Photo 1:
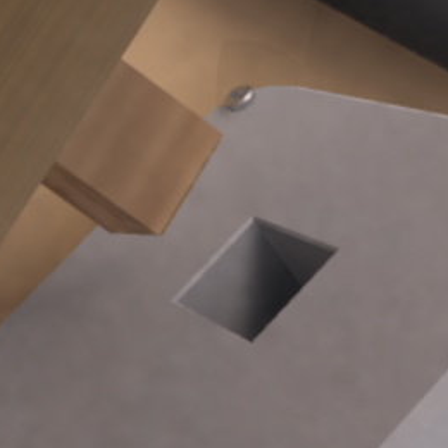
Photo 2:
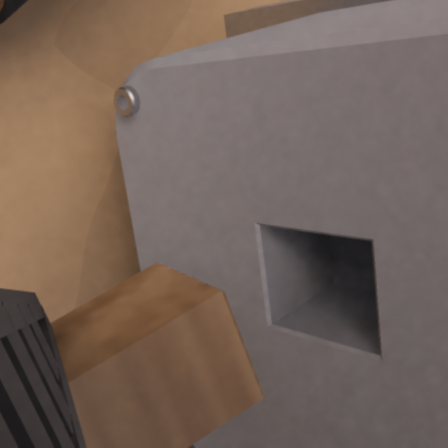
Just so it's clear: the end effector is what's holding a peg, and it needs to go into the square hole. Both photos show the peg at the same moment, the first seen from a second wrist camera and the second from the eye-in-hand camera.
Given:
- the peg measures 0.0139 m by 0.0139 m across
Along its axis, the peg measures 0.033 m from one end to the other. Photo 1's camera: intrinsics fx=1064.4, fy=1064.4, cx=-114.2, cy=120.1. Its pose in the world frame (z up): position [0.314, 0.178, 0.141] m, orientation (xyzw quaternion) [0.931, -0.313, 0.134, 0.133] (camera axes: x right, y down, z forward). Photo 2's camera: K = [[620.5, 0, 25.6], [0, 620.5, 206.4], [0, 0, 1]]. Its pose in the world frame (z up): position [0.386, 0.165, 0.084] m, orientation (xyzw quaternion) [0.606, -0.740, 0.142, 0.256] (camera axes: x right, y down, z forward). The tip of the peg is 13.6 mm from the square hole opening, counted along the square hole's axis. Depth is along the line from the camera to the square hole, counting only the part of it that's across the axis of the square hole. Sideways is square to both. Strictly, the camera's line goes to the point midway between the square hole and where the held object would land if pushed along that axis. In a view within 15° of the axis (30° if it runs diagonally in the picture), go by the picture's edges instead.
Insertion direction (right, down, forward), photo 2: [0.81, -0.31, 0.50]
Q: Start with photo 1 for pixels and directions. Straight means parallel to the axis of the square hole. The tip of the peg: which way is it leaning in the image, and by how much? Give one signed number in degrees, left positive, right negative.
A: -15.8°
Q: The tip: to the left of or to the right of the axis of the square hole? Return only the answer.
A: Left
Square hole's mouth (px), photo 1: (251,275)
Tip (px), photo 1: (167,188)
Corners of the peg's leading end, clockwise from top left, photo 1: (170,146), (221,140), (163,234), (117,232)
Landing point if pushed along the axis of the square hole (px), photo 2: (279,280)
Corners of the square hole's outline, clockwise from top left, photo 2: (257,226), (369,242), (378,357), (270,325)
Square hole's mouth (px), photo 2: (314,288)
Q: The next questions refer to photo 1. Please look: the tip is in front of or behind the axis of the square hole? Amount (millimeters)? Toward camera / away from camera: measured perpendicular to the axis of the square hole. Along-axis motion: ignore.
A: Behind, 4.5 mm
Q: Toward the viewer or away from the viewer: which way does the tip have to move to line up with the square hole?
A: Toward
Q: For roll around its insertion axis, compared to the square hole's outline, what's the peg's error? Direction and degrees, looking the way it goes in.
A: Counterclockwise 4.9°
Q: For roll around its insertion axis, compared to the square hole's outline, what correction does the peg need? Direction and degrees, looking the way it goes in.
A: Clockwise 4.9°
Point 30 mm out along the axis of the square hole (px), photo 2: (138,404)
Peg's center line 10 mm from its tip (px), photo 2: (139,366)
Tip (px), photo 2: (210,323)
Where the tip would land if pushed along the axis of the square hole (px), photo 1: (225,264)
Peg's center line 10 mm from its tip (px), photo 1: (100,139)
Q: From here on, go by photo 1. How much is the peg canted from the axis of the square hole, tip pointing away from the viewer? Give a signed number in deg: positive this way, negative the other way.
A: -11.3
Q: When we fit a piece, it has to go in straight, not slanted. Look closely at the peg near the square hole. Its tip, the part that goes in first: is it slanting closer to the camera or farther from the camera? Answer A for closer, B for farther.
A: A
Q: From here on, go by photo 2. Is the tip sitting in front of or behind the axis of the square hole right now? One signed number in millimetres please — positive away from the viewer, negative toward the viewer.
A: +3.7
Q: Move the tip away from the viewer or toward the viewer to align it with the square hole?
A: Toward
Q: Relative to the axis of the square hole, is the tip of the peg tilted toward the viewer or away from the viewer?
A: Toward
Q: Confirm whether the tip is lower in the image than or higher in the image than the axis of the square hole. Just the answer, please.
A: Higher
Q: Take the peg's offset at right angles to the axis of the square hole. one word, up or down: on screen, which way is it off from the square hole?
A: up
